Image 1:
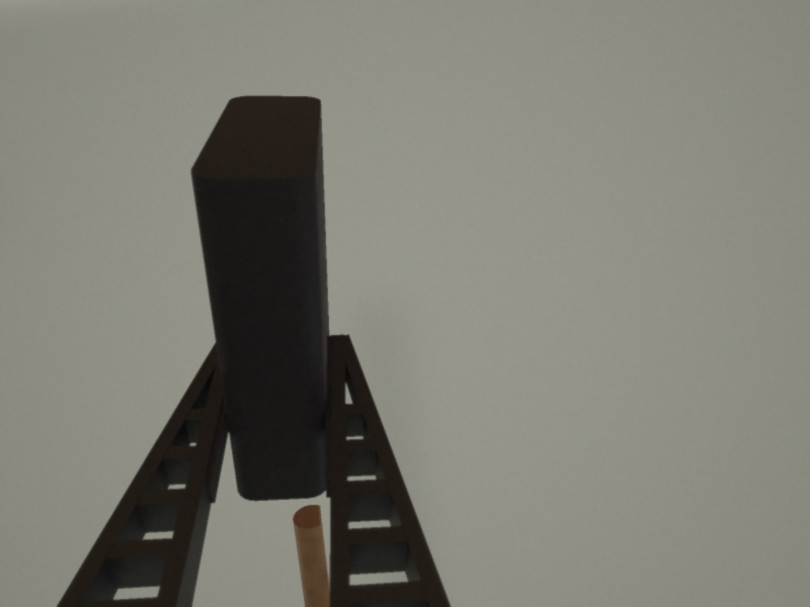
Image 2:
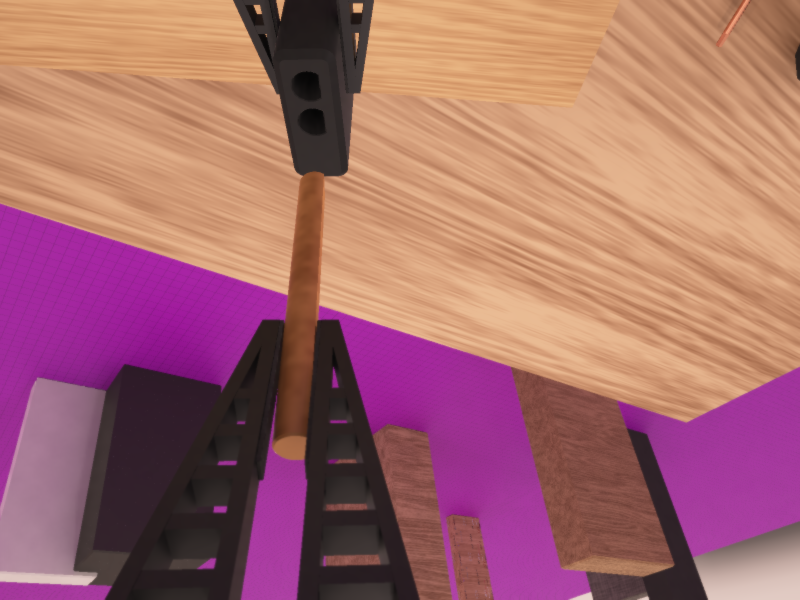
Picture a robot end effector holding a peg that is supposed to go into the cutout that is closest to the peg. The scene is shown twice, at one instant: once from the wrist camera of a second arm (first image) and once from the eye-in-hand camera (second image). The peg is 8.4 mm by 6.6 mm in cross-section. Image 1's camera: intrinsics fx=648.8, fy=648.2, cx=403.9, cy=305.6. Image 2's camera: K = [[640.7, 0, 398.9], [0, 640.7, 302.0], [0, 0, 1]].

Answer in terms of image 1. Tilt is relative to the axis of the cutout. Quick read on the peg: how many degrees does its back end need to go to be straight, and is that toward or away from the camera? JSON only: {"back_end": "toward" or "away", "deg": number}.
{"back_end": "away", "deg": 11}
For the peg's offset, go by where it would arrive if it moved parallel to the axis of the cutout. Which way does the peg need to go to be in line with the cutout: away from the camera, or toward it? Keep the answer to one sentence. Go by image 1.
It needs to go away from the camera.
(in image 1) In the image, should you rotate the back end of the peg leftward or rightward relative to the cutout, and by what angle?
Leftward, 3°
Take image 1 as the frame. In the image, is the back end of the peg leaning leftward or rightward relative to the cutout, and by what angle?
Rightward, 3°
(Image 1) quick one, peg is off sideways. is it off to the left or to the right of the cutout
to the right
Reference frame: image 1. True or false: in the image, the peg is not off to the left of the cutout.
True
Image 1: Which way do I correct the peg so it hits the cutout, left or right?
left
